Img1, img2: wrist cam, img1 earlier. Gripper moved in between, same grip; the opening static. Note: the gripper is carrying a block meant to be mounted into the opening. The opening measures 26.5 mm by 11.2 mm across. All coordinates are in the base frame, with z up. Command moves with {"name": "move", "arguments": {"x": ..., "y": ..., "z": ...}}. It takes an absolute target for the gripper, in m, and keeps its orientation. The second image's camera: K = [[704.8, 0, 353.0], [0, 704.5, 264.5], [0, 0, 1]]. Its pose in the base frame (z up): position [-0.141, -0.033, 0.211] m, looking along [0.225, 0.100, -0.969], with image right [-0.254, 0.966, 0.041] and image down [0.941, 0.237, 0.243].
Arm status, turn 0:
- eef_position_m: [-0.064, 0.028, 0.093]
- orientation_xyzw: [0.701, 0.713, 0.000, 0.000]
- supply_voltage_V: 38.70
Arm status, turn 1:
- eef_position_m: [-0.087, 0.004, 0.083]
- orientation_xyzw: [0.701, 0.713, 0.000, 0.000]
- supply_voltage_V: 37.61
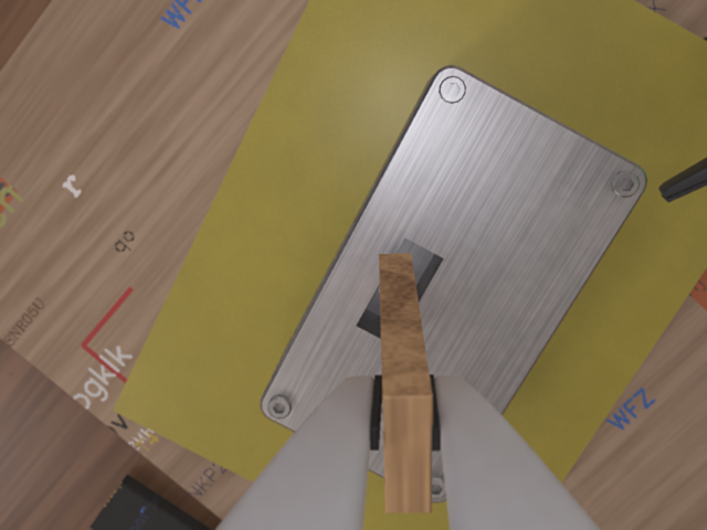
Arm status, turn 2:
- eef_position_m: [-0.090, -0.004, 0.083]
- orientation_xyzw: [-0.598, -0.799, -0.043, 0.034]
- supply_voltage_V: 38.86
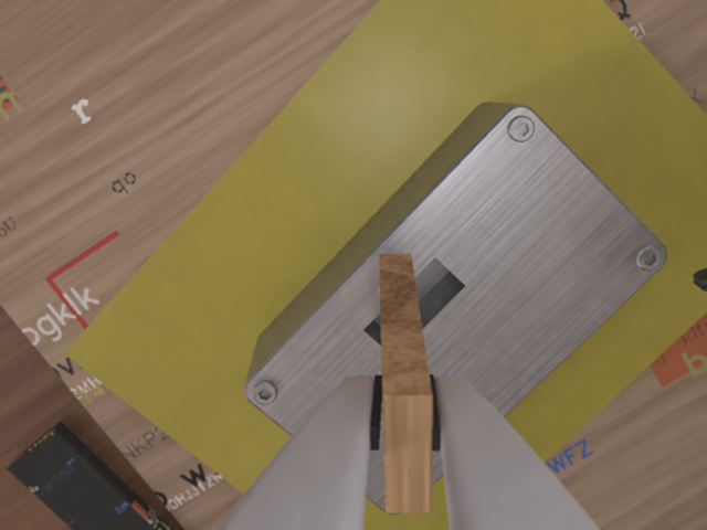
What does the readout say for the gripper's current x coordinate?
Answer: -0.090 m
